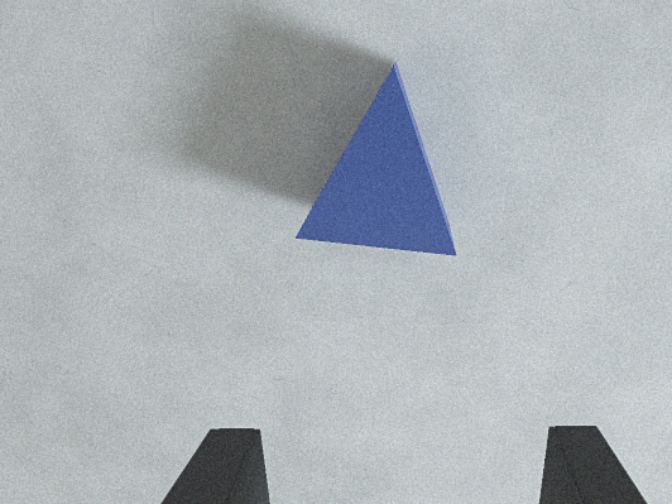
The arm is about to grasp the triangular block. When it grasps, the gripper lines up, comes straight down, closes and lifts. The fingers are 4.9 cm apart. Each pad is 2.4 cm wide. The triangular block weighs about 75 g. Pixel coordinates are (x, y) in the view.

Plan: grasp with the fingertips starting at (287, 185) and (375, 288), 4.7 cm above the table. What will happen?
The fingers miss it, and close on air.
